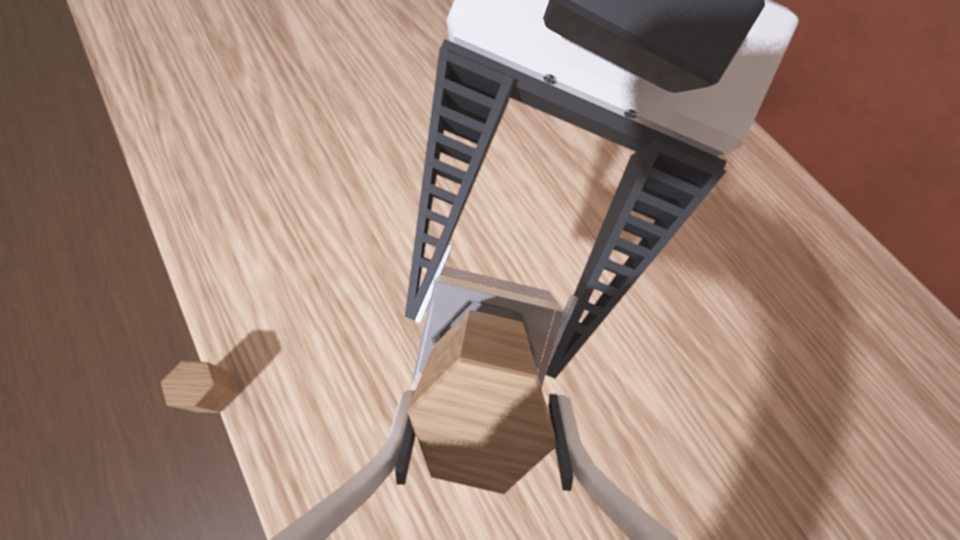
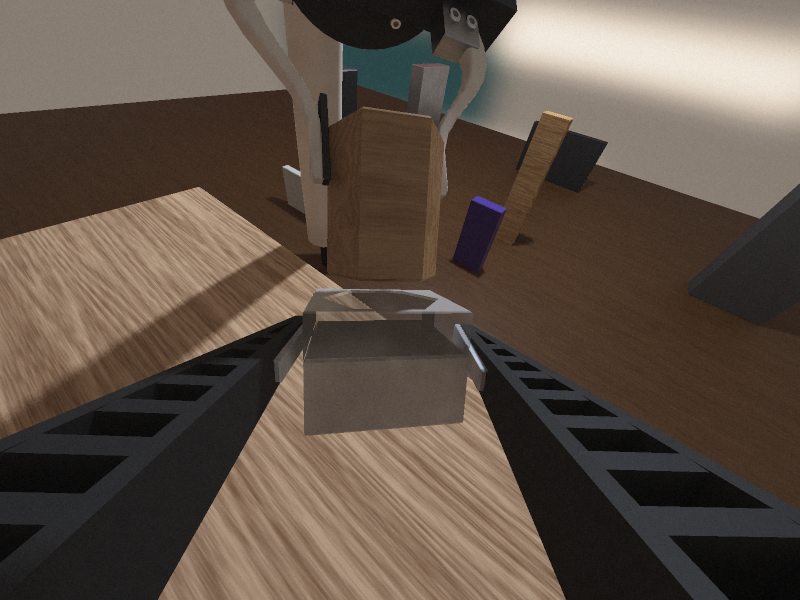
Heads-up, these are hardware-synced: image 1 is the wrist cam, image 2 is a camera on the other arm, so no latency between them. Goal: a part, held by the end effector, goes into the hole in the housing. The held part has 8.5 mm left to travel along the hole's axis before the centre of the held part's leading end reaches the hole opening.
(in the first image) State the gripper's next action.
It's lined up and straight, so push it straight in.
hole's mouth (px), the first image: (485, 351)
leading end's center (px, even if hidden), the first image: (484, 358)
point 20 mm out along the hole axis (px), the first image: (484, 371)
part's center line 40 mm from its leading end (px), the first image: (483, 411)
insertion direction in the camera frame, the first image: [0.03, -0.17, 0.99]
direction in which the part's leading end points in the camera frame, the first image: [0.03, -0.17, 0.99]
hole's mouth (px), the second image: (382, 298)
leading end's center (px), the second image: (383, 276)
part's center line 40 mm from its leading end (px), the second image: (387, 161)
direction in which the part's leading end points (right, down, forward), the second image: [-0.05, 0.98, 0.18]
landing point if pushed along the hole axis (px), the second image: (382, 298)
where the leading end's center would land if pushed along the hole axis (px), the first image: (485, 350)
